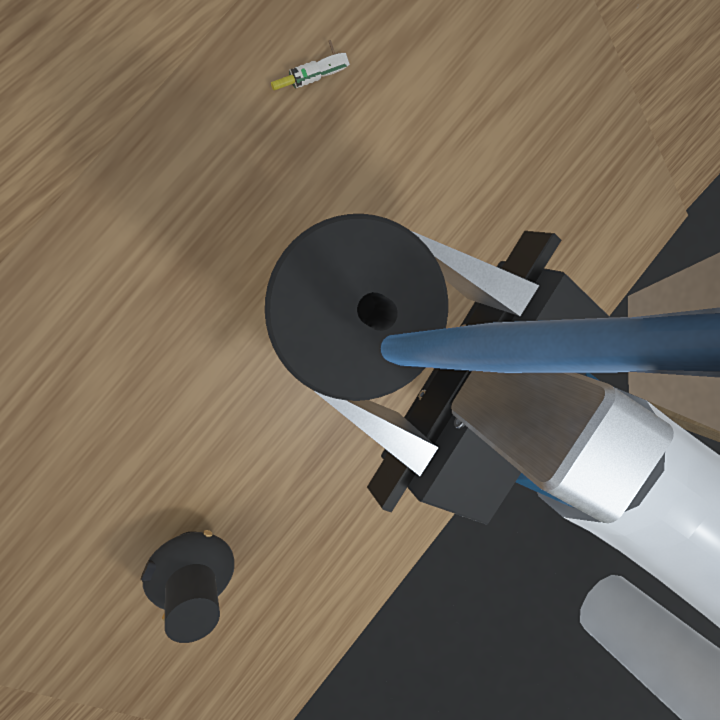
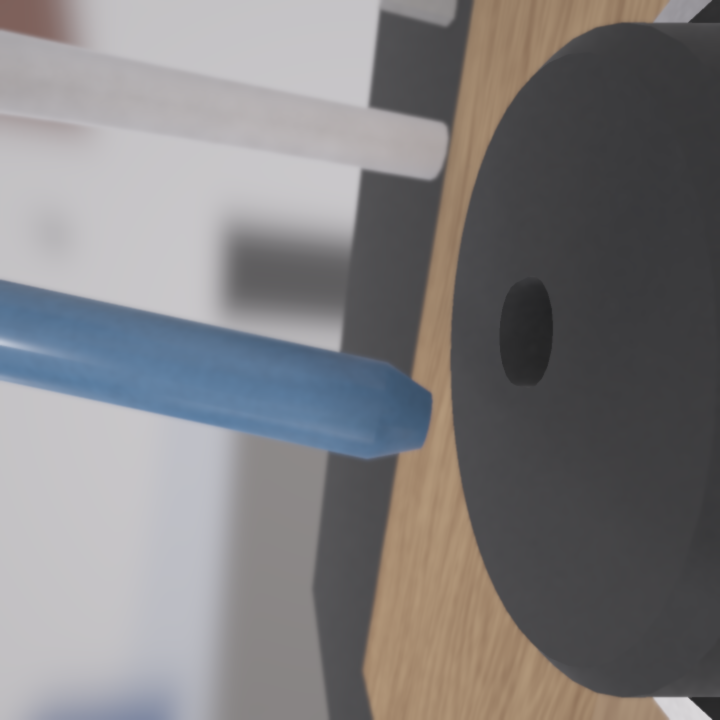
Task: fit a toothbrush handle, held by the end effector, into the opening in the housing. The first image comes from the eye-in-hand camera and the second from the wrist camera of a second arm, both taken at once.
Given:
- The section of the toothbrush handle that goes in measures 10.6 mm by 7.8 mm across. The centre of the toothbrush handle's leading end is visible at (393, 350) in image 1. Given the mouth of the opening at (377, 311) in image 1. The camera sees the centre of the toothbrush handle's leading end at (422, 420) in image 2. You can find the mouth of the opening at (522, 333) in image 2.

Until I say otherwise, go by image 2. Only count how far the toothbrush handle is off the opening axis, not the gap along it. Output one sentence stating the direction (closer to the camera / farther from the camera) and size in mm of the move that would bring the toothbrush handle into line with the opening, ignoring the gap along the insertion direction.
Move it 7 mm farther from the camera.
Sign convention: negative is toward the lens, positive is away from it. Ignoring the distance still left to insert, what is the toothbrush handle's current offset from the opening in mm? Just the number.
-7
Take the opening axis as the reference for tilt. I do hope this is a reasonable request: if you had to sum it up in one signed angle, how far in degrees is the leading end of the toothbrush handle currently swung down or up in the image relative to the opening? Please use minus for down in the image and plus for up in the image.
-12°
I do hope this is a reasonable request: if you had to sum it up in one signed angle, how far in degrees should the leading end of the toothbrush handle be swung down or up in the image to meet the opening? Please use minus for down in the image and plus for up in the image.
+12°
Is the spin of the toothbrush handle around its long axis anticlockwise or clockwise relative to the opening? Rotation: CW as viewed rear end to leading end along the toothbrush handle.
Anticlockwise
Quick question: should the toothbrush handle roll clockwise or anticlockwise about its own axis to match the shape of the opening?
Clockwise
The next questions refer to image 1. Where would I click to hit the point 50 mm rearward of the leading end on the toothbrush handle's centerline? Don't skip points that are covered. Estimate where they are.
(488, 348)
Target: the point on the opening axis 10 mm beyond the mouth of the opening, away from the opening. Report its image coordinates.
(384, 314)
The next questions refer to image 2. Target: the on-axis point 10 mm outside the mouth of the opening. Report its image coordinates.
(422, 333)
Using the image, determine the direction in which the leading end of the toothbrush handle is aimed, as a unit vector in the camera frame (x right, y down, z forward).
[0.98, 0.21, 0.01]
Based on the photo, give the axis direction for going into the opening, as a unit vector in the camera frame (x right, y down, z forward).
[1.00, 0.00, 0.01]
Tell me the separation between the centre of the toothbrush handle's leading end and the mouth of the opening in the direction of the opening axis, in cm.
1.1 cm
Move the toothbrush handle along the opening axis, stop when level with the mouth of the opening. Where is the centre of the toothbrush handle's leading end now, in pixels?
(556, 420)
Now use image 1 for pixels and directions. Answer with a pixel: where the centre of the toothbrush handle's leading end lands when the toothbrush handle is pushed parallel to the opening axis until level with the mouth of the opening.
(384, 344)
